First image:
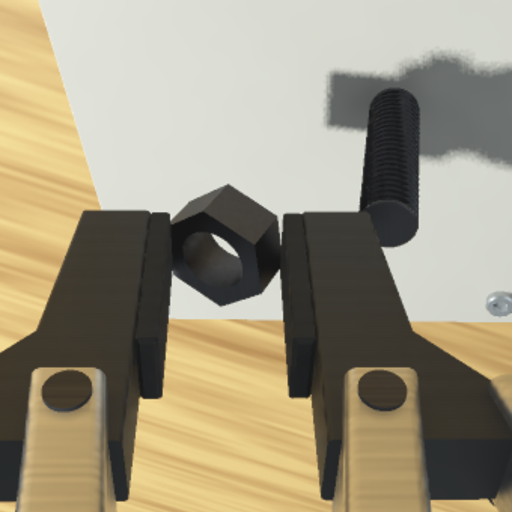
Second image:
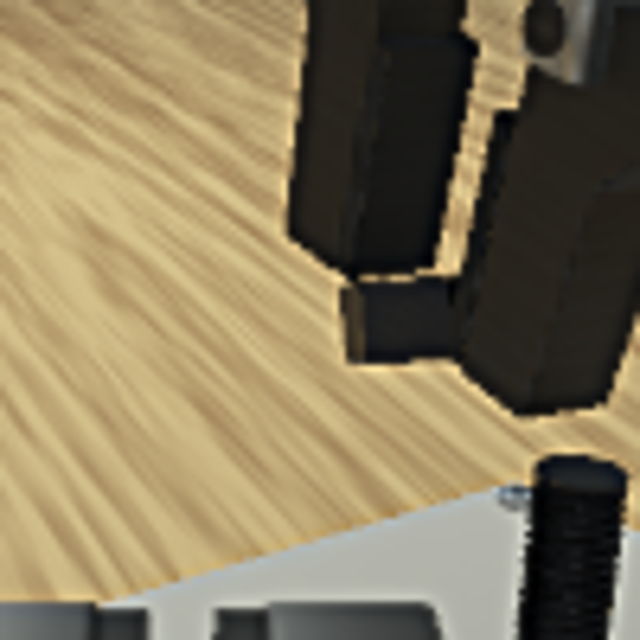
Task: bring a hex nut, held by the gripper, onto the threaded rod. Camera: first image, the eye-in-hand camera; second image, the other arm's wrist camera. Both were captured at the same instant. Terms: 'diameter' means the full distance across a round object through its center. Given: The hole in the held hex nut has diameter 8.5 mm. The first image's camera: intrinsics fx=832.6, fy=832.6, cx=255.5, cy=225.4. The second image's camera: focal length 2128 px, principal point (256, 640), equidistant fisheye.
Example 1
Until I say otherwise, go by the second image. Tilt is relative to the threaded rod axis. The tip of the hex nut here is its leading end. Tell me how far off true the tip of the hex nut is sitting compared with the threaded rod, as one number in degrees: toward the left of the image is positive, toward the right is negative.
-11°

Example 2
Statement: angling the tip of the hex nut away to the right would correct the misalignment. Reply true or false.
false

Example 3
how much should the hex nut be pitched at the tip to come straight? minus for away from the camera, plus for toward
-13°

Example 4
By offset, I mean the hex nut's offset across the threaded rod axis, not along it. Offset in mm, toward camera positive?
-14 mm

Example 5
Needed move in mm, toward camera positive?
14 mm

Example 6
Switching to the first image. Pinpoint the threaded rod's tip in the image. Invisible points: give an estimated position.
(387, 225)

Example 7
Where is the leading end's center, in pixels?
(237, 231)

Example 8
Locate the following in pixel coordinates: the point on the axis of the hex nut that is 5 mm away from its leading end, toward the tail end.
(219, 252)

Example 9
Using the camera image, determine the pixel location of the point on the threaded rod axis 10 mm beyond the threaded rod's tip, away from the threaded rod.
(385, 275)

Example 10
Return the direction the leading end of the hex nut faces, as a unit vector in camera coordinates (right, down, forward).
[0.44, -0.54, 0.72]

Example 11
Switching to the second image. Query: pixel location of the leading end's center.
(429, 357)

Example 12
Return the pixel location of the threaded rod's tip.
(582, 469)

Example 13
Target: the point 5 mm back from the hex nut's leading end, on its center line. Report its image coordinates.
(423, 298)

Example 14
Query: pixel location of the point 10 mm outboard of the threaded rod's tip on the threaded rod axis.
(596, 348)

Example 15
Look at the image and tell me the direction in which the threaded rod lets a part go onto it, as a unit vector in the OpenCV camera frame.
[-0.06, 0.90, 0.43]

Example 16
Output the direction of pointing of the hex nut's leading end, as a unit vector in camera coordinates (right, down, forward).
[0.10, 0.98, 0.18]

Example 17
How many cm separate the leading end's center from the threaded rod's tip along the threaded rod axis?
0.3 cm

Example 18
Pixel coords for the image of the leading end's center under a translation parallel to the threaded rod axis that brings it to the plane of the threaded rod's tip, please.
(425, 396)

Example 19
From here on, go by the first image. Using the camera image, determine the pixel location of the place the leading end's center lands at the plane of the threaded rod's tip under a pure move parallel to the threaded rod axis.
(241, 215)
